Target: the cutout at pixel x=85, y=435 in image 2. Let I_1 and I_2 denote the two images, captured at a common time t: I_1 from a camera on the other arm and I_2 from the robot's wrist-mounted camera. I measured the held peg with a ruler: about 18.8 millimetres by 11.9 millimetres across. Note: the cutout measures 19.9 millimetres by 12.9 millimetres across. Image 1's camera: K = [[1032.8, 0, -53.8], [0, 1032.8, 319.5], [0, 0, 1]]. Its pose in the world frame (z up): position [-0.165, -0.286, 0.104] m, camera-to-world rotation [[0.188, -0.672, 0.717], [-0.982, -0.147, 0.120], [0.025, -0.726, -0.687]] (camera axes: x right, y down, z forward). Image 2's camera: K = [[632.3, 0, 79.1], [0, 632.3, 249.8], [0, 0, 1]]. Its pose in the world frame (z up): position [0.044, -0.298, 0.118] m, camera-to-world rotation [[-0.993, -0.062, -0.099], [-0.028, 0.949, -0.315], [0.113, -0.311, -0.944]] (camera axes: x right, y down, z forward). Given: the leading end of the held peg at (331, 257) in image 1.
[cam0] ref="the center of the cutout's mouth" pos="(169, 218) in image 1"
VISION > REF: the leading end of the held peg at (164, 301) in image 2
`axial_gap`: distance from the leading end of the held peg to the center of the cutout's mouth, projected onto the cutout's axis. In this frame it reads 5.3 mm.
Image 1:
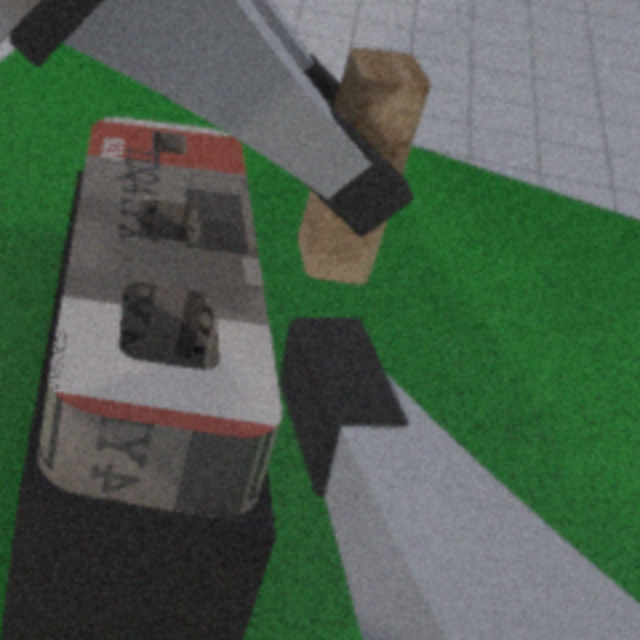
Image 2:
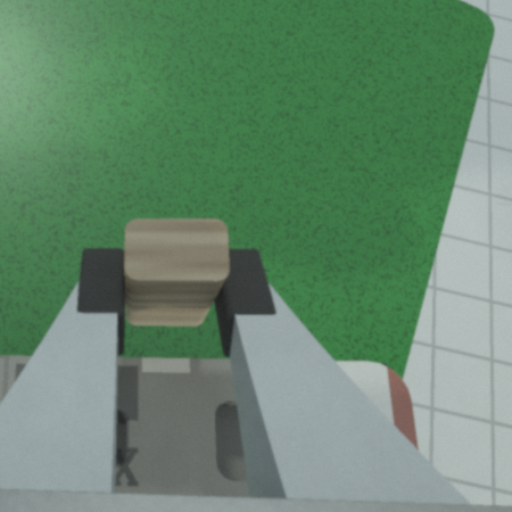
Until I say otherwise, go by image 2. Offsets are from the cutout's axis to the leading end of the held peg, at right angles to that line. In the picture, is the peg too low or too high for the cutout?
It's too high in the picture.
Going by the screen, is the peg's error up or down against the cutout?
The error is up on the screen.
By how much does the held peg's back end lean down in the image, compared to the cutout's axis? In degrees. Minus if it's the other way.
0
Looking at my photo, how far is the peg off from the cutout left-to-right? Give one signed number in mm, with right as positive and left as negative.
+20 mm
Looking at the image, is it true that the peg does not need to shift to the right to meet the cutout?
Yes
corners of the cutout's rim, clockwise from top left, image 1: (141, 195), (197, 203), (199, 243), (139, 234)
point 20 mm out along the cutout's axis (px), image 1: (185, 135)
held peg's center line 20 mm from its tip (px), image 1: (358, 167)
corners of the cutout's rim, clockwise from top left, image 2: (44, 407), (127, 408), (126, 465), (42, 463)
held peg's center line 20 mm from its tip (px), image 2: (169, 279)
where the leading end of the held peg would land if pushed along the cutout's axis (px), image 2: (163, 306)
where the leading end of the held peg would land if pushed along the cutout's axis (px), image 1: (324, 280)
